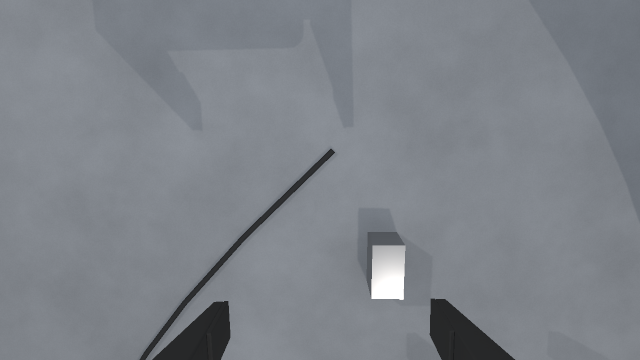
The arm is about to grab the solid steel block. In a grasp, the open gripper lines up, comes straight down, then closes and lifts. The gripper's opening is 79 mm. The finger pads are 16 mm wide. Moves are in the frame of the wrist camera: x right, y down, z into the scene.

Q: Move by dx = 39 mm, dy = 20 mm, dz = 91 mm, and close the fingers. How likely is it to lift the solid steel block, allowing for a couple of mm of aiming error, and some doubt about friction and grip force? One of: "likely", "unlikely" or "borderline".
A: borderline

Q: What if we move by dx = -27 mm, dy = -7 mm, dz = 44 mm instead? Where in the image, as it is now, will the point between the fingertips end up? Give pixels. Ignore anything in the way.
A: [274, 273]
